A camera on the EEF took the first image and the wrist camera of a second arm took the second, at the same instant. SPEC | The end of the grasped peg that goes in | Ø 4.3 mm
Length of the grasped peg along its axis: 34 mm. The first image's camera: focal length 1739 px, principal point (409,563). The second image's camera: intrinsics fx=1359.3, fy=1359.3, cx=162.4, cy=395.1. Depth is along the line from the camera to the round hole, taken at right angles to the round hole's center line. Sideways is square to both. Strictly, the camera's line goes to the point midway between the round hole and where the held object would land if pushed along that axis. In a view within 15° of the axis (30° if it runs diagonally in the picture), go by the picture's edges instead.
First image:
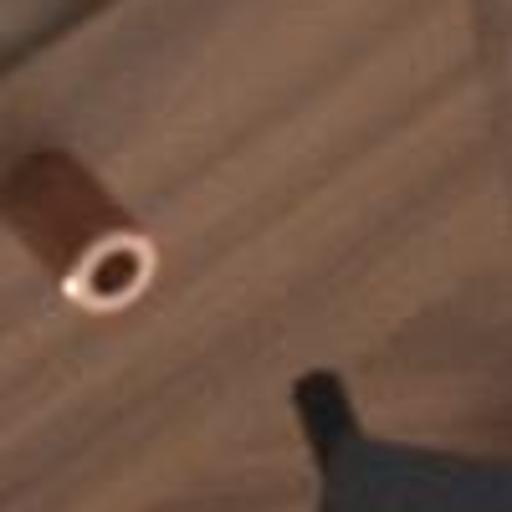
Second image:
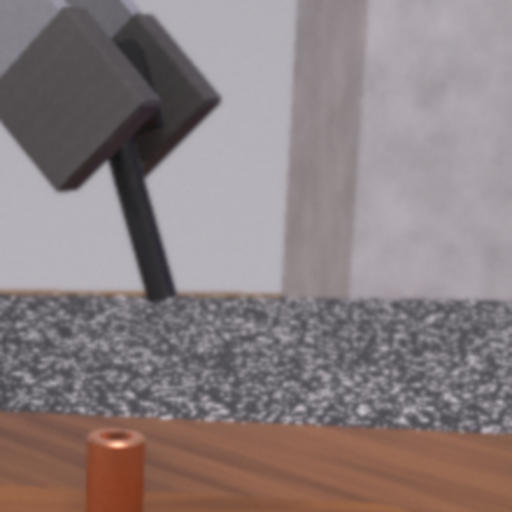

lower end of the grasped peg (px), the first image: (316,389)
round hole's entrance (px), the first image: (115,273)
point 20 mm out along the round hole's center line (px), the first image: (246,421)
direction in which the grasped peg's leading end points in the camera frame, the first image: [-0.29, -0.75, 0.59]
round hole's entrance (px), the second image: (116,435)
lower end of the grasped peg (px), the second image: (162,299)
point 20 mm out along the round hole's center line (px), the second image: (119,298)
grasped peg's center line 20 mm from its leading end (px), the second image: (123,158)
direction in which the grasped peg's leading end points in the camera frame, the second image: [0.27, 0.96, 0.11]
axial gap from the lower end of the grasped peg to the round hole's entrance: 20.5 mm
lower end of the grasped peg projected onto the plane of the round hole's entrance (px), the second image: (158,440)
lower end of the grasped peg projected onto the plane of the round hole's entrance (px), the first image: (179,241)
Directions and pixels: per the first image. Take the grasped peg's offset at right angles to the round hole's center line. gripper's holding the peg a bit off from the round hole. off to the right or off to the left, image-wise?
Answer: to the right
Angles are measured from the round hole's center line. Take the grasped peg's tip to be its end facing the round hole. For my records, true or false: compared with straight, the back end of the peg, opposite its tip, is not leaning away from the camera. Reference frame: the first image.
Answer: True
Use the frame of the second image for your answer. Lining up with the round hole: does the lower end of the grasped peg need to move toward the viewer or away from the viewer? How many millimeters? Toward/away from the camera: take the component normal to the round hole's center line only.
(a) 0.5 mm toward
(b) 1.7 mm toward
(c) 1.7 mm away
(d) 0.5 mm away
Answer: c
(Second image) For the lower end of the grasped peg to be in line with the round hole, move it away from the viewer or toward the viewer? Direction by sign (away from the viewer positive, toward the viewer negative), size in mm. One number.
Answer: 1.7
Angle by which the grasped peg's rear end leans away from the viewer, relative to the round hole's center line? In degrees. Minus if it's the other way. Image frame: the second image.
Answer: 7.7
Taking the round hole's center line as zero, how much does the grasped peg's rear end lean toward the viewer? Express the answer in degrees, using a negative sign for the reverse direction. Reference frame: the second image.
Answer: -7.7
